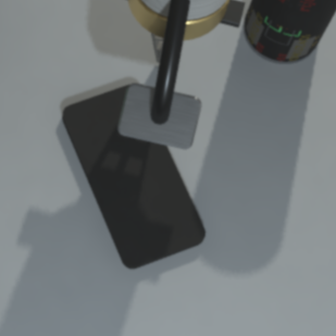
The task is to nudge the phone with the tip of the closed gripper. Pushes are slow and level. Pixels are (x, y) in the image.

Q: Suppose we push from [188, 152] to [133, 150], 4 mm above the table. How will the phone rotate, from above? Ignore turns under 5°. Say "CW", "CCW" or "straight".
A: CCW
